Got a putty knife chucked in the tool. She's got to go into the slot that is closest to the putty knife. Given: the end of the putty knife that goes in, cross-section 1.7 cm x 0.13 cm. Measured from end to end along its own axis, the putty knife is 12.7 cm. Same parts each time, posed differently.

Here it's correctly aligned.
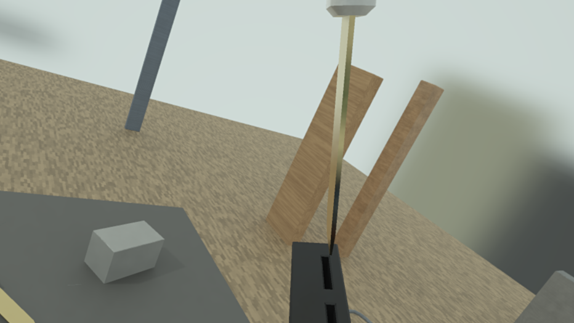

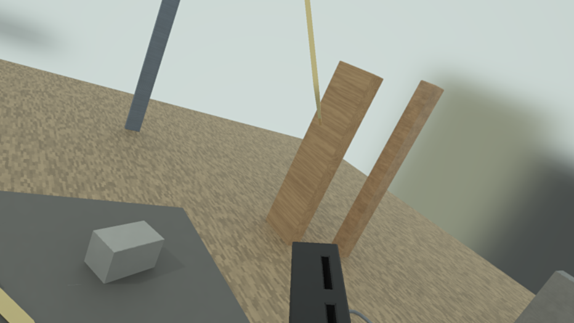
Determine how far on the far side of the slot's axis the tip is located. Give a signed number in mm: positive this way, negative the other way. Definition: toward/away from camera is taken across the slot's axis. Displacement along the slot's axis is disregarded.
-4.2
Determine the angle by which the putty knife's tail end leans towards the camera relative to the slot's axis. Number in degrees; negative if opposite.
-21.1
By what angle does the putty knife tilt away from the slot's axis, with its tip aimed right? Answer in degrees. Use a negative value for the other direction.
10.1
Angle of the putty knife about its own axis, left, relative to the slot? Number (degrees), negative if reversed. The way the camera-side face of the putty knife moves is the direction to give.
3.5
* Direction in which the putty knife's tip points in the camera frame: [0.10, 0.99, -0.02]

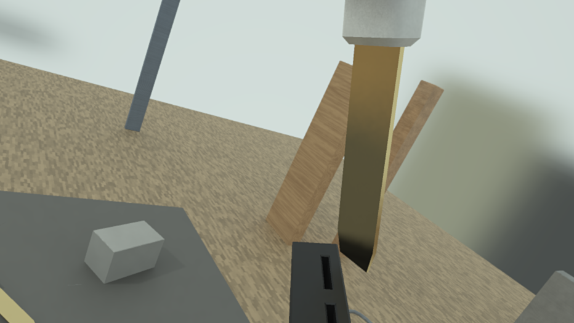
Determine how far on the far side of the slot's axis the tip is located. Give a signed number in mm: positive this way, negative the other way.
2.5
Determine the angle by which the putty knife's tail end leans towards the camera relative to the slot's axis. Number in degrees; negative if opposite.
0.0
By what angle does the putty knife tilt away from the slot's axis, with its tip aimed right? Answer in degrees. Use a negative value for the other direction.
0.0
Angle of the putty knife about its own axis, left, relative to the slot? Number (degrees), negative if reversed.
-31.8
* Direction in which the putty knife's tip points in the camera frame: [-0.01, 0.93, 0.37]
